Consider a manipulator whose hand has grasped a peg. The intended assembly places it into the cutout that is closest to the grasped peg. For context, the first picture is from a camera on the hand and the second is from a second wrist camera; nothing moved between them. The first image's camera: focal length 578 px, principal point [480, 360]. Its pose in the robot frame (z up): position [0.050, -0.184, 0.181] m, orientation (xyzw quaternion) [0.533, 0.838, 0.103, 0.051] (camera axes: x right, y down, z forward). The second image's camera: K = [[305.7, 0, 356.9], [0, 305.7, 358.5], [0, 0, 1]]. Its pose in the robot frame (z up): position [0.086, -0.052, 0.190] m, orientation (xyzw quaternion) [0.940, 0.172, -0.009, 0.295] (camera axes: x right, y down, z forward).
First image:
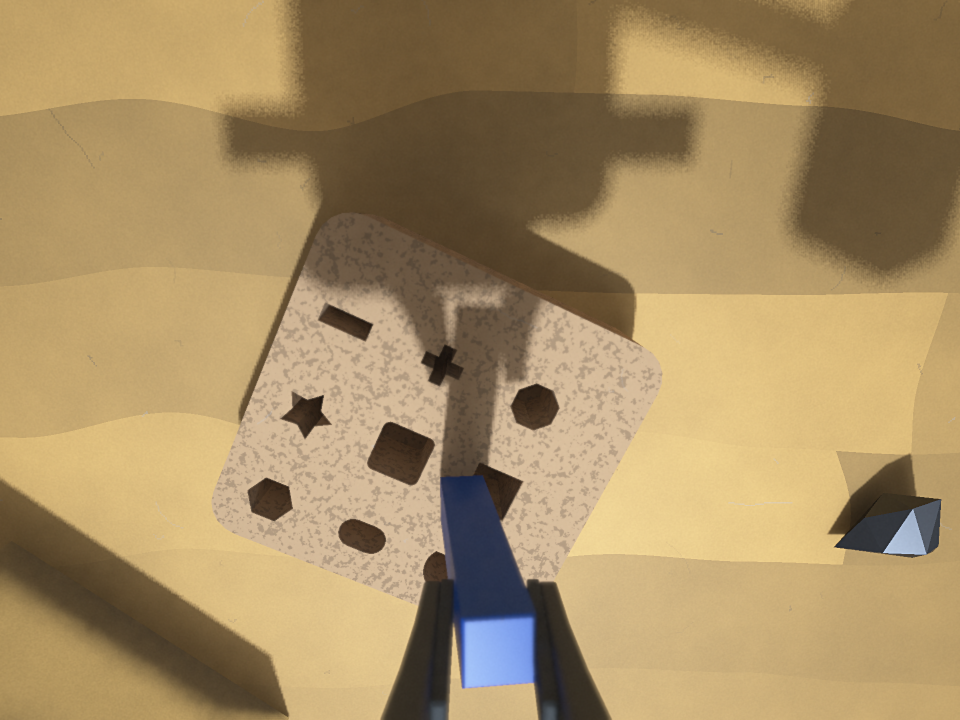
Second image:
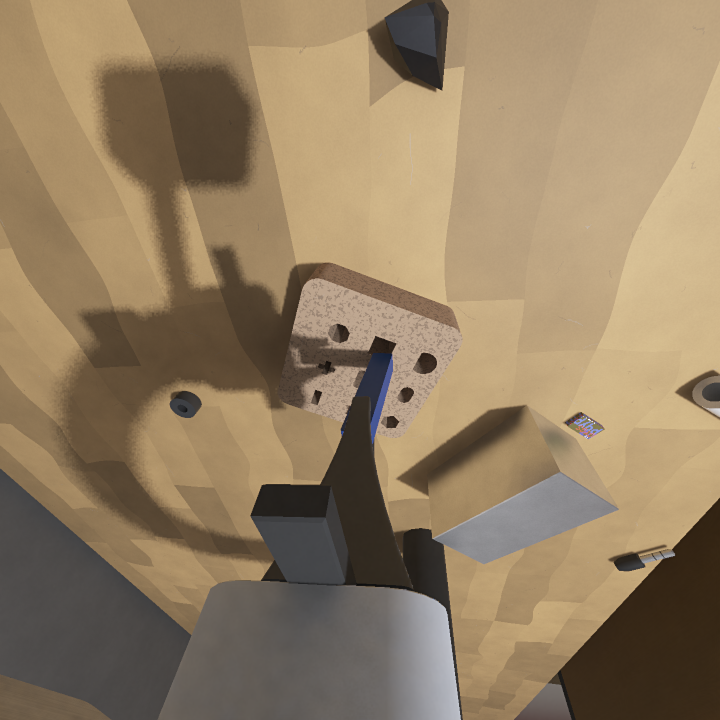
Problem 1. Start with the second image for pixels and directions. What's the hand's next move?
Swing the peg's tail end 7° right and 4° away from the camera, pivoting on its tip. Turn it 25° clockwise, as seen from its tail end. Move the peg 1.7 mm left and 8.3 mm towards the camera. Then push it straight in.

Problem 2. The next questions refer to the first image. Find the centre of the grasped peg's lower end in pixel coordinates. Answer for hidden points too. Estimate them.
[461, 496]

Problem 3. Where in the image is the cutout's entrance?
[491, 492]

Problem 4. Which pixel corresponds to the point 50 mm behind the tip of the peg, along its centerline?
[483, 584]

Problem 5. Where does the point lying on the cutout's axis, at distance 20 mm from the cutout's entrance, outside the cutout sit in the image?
[494, 528]

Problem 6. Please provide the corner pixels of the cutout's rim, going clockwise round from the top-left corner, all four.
[479, 462], [523, 481], [502, 521], [459, 503]

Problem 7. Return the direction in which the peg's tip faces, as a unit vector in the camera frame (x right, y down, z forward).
[-0.12, -0.11, 0.99]

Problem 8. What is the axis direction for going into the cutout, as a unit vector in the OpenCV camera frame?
[-0.02, -0.23, 0.97]

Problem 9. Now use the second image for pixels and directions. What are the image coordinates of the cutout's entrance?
[381, 348]

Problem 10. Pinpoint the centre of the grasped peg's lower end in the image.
[383, 361]

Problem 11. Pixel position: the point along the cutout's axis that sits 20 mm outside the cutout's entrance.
[379, 367]

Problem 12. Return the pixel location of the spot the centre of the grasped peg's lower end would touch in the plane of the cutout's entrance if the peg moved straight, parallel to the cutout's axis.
[383, 360]

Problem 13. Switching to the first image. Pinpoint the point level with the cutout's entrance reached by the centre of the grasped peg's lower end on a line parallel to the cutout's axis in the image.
[461, 494]
